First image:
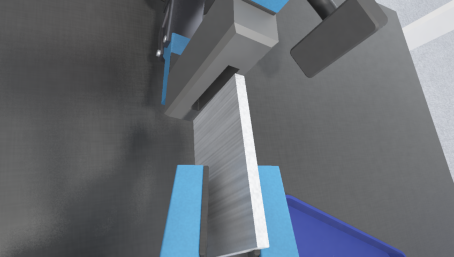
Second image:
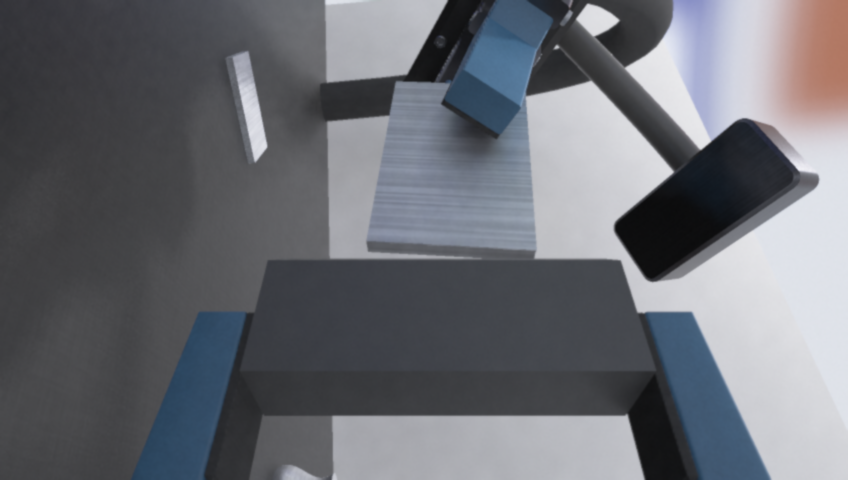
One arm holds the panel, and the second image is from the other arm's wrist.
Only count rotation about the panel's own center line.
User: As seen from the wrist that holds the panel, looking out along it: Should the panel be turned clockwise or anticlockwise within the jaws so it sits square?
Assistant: anticlockwise
